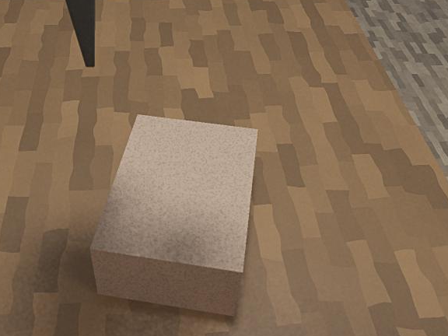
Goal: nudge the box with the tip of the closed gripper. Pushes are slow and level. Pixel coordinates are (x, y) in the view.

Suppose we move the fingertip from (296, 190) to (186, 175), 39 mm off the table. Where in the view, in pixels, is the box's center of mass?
(181, 207)

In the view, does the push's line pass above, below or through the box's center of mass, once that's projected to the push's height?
Above it

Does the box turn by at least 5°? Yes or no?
Yes
